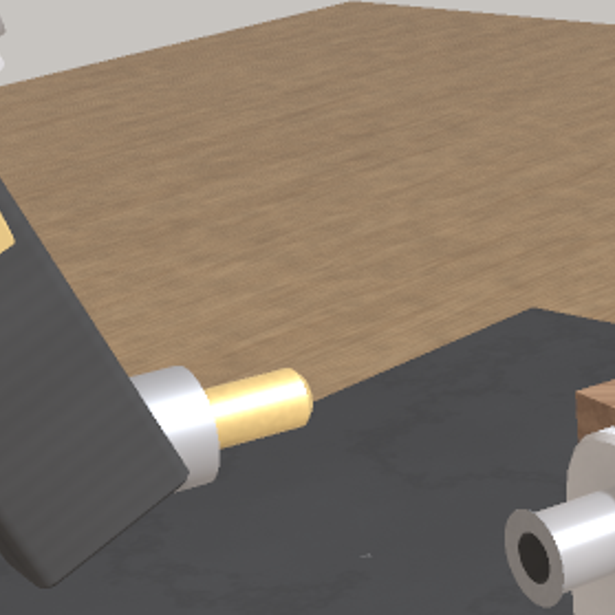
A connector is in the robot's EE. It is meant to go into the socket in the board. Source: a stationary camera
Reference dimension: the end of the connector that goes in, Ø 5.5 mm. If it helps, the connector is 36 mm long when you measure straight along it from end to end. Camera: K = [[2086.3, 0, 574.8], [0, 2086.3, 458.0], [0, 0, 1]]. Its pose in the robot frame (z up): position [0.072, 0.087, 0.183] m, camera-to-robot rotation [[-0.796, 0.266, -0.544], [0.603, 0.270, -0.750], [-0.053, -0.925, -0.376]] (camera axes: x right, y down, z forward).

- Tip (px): [302, 395]
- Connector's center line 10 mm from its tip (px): [202, 421]
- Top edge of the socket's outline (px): [525, 532]
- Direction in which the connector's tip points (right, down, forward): [0.82, -0.25, 0.52]

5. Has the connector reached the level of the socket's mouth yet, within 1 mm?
No
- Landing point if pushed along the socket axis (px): [541, 327]

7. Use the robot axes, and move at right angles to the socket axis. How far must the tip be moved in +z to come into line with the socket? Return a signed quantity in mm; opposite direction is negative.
-26.2

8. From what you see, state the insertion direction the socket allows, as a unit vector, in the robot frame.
[-1.00, 0.01, 0.00]

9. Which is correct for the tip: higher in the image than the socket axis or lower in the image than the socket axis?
Higher

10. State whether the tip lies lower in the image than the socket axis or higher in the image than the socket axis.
Higher

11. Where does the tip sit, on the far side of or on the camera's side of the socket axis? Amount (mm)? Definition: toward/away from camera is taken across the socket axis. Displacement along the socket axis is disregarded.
14.9 mm to the camera's side

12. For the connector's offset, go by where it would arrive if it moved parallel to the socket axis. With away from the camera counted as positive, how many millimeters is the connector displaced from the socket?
-14.9 mm

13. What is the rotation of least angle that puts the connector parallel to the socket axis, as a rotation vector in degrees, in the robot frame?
[0, 0, 1]

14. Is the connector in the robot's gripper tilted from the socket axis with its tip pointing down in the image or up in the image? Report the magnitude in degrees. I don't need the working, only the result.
1° down
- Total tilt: 1°
